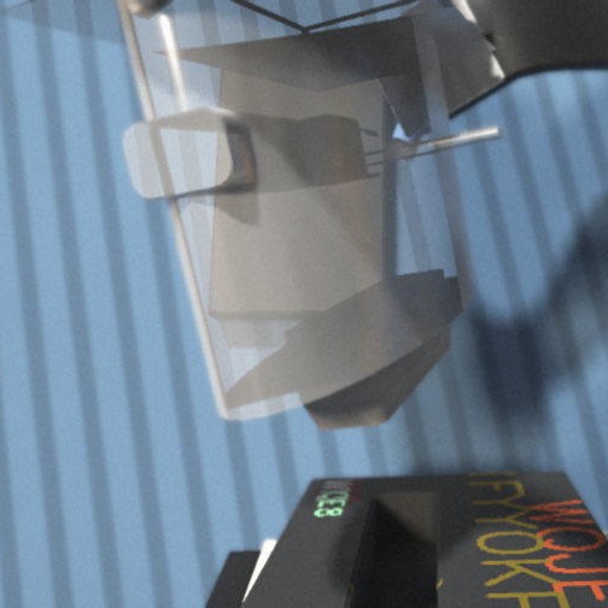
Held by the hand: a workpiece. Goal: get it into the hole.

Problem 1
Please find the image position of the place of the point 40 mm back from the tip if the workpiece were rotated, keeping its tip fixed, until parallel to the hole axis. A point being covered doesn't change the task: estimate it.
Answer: (383, 13)
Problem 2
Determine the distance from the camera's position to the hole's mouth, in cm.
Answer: 7.9 cm
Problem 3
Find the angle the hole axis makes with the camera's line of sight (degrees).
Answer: 66°
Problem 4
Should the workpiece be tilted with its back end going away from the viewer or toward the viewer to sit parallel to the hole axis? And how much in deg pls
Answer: away, 5°
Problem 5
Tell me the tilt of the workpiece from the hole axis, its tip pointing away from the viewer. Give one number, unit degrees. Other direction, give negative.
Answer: 5
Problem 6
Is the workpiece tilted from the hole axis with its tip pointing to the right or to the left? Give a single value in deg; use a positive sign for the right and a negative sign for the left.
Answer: 9
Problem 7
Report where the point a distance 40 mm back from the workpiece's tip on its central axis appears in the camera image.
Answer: (320, 7)
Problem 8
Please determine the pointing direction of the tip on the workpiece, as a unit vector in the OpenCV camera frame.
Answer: [0.18, 0.97, 0.17]
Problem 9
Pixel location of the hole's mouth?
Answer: (400, 542)
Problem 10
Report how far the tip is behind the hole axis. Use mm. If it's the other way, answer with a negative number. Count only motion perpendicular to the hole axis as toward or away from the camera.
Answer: -0.2
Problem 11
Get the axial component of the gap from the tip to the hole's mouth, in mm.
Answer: 18.7 mm
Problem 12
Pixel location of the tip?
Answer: (394, 380)
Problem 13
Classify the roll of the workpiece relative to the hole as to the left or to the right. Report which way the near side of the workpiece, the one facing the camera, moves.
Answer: left
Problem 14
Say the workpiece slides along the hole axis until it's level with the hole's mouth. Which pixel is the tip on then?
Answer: (400, 543)
